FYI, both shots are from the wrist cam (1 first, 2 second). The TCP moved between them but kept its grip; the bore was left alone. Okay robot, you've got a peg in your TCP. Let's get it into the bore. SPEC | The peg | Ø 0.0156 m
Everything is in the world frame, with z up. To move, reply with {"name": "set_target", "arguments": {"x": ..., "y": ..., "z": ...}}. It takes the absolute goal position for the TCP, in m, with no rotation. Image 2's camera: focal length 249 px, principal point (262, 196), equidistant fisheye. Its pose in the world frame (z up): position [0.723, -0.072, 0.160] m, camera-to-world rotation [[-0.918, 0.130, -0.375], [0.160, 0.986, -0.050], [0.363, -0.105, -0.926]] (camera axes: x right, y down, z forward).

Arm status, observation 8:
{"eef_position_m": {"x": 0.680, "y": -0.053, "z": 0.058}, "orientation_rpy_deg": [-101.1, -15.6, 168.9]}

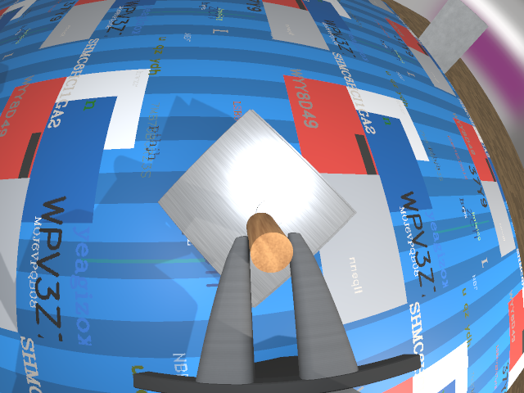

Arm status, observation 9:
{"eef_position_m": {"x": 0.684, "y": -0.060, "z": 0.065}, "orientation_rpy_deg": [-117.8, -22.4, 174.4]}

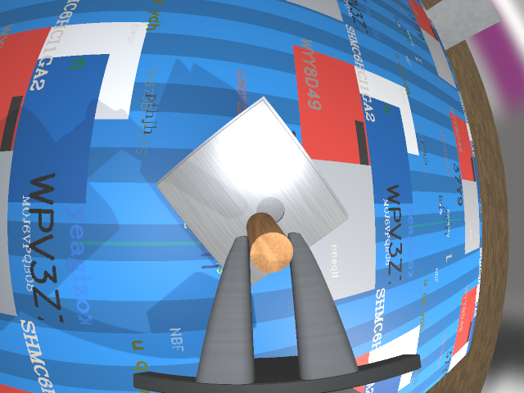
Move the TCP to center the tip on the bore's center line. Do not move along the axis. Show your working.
Now at {"x": 0.684, "y": -0.060, "z": 0.065}
Move by {"x": -0.005, "y": -0.005, "z": 0.004}
x: 0.684 - 0.005 = 0.679
y: -0.060 - 0.005 = -0.065
z: 0.065 + 0.004 = 0.069
=> {"name": "set_target", "arguments": {"x": 0.679, "y": -0.065, "z": 0.069}}

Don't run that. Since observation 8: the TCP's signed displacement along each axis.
{"x": 0.004, "y": -0.007, "z": 0.007}
